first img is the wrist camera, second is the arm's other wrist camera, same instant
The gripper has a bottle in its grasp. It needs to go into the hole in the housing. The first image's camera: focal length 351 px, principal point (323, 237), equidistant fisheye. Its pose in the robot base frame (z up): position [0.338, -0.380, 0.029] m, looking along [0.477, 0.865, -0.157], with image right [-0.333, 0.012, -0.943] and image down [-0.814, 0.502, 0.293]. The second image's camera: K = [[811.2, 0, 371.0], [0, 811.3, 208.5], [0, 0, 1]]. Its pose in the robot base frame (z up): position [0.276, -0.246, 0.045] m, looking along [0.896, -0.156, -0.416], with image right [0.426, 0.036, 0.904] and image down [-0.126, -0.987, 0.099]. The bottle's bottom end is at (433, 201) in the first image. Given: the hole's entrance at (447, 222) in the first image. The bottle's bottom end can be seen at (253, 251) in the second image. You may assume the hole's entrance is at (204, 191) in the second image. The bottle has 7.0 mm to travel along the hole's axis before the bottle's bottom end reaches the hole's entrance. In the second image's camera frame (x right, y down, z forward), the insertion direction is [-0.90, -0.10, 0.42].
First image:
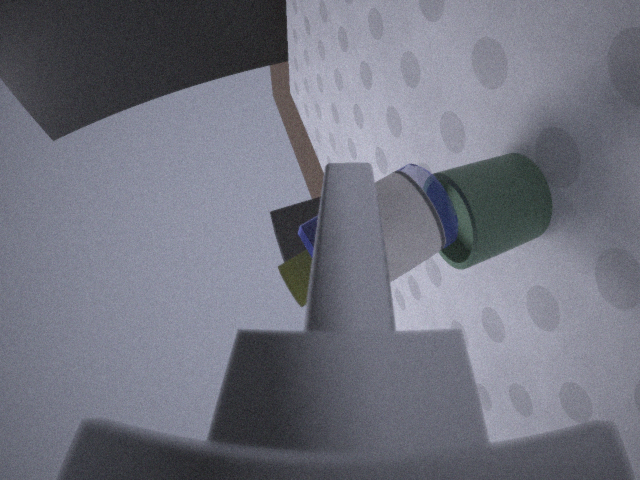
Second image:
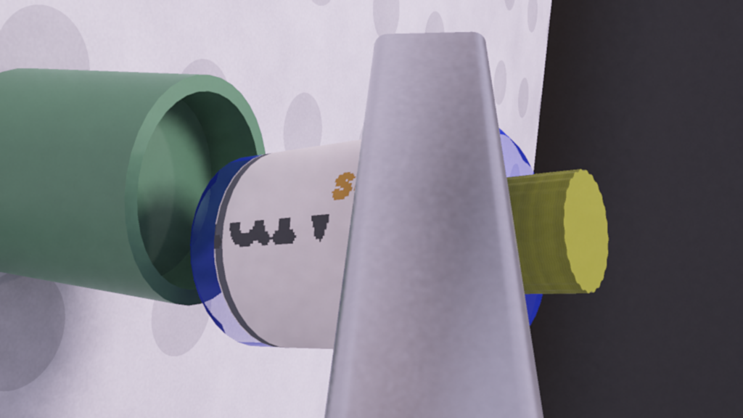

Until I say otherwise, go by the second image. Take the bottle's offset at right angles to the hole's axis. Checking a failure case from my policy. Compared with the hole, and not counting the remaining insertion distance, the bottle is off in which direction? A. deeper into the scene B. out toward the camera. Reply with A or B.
A

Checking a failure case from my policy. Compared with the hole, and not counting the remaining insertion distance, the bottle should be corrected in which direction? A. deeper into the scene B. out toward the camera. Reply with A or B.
B

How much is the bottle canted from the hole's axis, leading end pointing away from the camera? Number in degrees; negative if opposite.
11

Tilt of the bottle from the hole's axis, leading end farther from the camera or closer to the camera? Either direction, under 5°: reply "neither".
Farther

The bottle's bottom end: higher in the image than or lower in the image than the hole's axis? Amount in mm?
Lower, 9.5 mm

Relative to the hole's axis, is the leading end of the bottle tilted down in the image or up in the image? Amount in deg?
Down, 9°

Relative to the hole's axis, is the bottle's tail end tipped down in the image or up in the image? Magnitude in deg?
Up, 9°
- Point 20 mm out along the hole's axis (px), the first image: (403, 236)
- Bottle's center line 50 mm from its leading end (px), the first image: (318, 270)
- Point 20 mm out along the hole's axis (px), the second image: (304, 201)
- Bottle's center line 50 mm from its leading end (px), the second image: (509, 235)
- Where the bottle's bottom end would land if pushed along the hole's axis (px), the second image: (221, 246)
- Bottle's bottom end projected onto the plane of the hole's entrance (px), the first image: (448, 196)

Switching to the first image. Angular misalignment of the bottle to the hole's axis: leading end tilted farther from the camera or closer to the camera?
Closer
